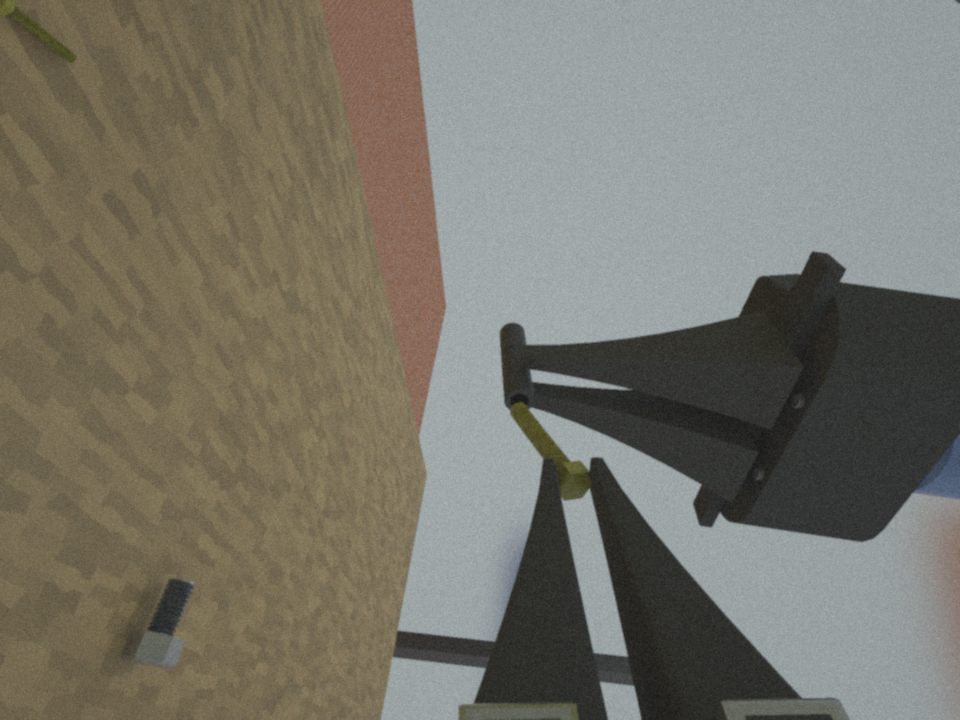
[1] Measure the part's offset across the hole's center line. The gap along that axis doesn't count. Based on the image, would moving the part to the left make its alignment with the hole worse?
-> Yes

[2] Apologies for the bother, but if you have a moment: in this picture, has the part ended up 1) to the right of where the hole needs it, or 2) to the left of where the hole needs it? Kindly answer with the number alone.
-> 2

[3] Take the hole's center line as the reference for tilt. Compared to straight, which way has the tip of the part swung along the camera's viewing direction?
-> Away from the camera

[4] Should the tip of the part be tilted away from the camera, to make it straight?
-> No

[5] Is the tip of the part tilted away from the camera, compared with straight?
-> Yes

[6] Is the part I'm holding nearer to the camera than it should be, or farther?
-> It's nearer than it should be.

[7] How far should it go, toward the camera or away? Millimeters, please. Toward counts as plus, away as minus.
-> -6.2 mm

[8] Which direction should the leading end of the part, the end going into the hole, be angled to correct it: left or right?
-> right

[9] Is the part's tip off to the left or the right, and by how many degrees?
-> The left, 18.3°

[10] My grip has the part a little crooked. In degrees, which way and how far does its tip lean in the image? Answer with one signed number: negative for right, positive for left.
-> 18.3°
